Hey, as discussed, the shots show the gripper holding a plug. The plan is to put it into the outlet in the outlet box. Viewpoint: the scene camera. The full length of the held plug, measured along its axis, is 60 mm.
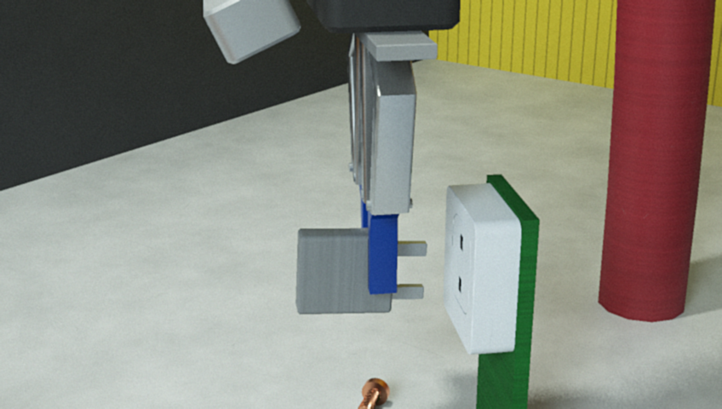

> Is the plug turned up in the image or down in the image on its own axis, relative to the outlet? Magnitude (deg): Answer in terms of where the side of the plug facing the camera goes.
Up, 2°
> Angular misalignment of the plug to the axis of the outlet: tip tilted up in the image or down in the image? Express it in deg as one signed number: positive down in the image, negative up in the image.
3
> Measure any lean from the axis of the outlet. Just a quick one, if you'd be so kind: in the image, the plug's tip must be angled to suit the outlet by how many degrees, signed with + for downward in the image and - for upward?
-3°
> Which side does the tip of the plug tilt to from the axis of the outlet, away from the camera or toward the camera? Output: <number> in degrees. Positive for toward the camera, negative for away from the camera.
-1
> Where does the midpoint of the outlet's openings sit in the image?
(460,263)
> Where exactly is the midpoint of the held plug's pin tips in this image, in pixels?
(424,270)
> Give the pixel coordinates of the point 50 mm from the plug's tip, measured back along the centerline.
(319,271)
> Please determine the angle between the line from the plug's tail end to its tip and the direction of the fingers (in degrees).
87°
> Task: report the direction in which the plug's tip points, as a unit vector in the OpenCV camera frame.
[0.99, 0.00, 0.16]
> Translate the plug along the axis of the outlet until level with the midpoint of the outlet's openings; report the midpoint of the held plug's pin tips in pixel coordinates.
(460,267)
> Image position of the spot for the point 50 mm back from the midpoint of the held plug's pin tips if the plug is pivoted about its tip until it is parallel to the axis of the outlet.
(319,276)
